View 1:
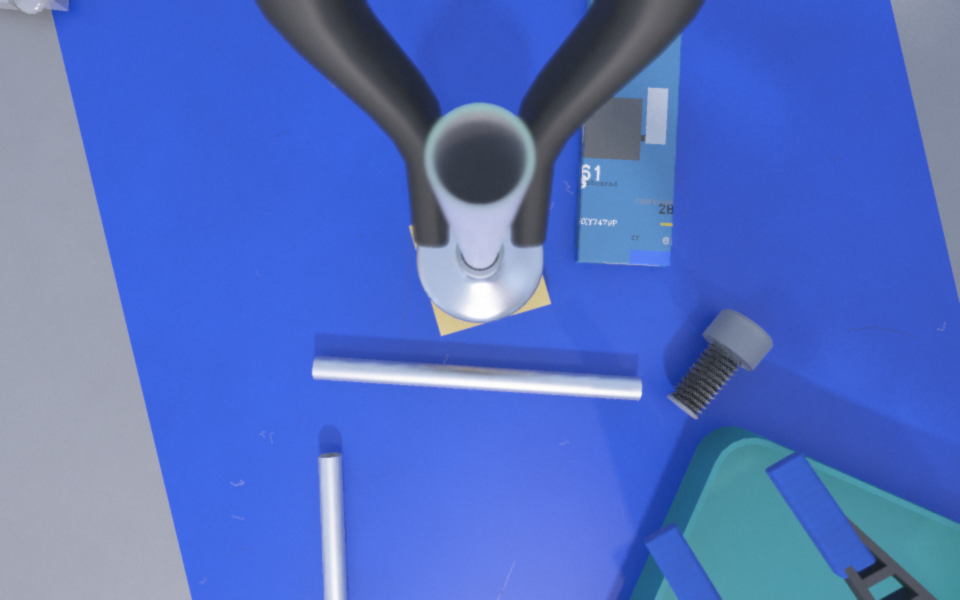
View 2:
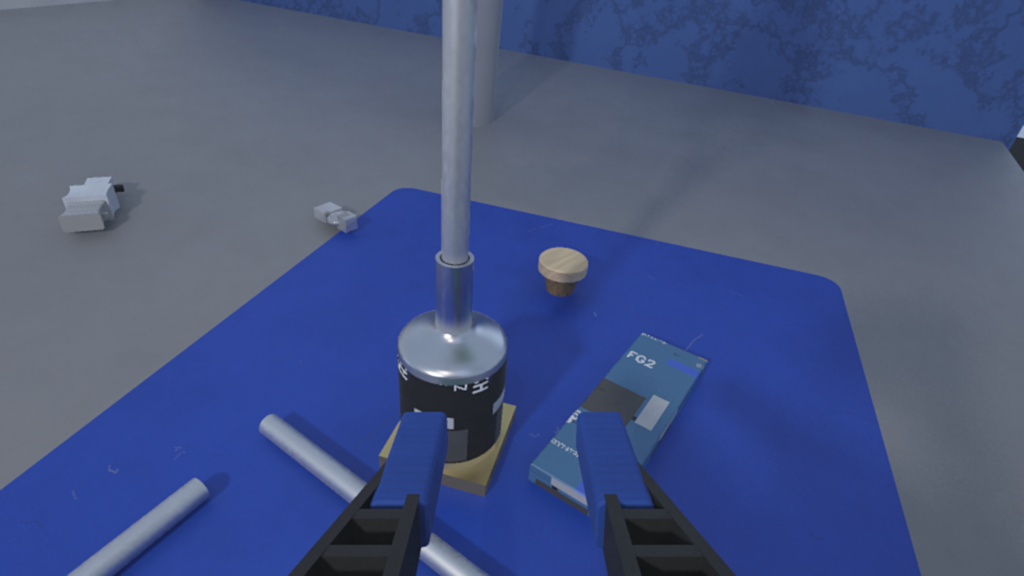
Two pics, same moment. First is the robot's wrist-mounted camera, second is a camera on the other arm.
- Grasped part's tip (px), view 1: (479, 251)
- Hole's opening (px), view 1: (479, 251)
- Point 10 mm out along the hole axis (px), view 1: (479, 249)
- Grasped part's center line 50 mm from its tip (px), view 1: (479, 237)
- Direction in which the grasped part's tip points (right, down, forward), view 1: [0.00, -0.01, 1.00]
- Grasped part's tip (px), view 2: (454, 257)
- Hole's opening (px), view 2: (454, 257)
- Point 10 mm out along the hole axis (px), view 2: (455, 233)
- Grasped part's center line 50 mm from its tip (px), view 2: (457, 124)
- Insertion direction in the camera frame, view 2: [-0.07, 0.83, 0.55]
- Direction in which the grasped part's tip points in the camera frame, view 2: [-0.07, 0.83, 0.55]
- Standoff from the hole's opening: 0 mm
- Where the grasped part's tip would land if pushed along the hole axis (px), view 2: (454, 257)
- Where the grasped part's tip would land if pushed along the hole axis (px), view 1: (479, 251)
